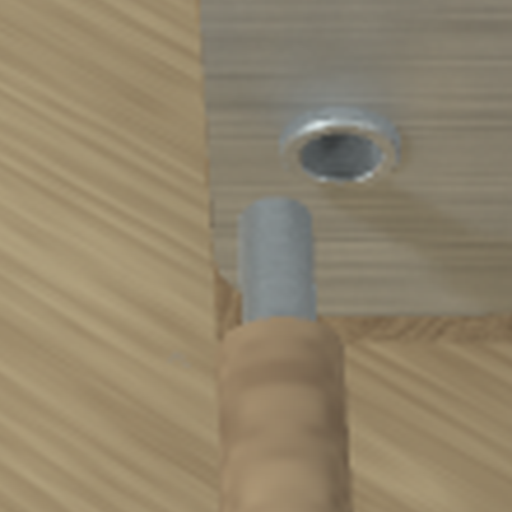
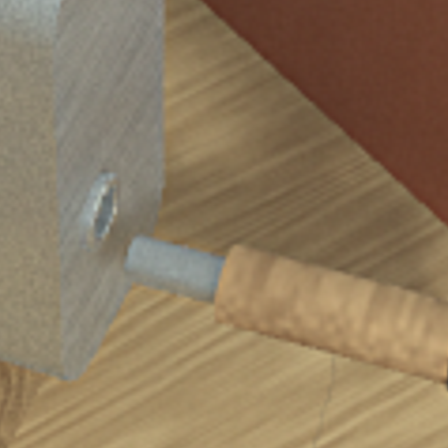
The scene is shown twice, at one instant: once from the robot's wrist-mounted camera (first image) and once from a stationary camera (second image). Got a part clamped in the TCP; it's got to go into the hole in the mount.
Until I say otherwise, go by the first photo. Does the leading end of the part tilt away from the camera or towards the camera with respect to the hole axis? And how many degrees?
0°
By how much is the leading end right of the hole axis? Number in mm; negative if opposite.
-6
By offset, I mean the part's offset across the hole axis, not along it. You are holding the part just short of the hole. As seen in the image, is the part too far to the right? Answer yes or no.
No
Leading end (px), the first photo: [275, 216]
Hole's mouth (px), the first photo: [340, 158]
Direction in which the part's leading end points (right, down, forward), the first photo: [-0.03, -0.78, 0.62]
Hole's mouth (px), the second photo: [106, 213]
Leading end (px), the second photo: [131, 257]
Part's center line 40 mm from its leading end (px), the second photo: [401, 330]
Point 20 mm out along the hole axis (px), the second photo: [236, 252]
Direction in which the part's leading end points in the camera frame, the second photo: [-0.95, -0.23, 0.21]
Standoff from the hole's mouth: 6 mm
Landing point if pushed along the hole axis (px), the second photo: [89, 244]
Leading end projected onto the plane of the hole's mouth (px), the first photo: [276, 160]
